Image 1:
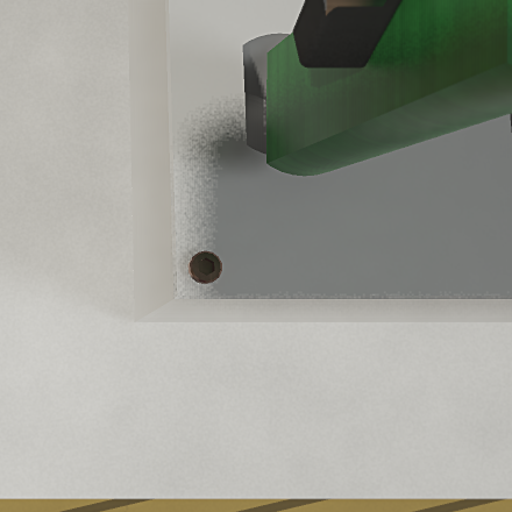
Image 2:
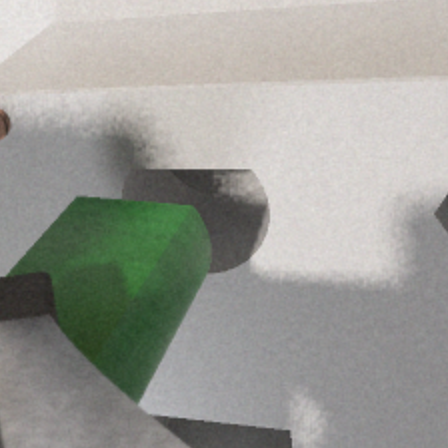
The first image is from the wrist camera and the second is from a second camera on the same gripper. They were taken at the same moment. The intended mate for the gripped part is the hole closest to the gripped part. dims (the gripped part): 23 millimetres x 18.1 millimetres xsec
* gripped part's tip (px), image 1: [304, 108]
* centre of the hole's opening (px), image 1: [282, 94]
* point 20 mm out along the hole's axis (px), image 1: [324, 47]
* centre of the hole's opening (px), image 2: [193, 208]
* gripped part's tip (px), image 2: [138, 238]
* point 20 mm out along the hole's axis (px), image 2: [169, 273]
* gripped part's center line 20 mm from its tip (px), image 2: [84, 314]
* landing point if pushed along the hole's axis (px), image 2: [153, 207]
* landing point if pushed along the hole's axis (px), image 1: [283, 129]

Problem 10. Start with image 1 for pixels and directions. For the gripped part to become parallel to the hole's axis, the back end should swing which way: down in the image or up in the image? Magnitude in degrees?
up, 8°

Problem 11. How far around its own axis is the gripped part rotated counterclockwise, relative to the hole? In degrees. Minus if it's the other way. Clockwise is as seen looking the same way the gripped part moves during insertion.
0

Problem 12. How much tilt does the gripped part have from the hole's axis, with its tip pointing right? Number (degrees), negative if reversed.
-2

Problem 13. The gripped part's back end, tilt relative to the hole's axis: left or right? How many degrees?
right, 2°

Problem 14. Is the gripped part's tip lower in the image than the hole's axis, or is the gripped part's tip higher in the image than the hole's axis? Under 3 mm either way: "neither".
lower

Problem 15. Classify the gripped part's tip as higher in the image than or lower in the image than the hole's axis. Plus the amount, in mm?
lower, 6.7 mm

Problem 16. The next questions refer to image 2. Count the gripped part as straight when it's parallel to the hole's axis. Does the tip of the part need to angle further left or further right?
Further left

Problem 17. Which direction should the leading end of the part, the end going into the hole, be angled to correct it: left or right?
left
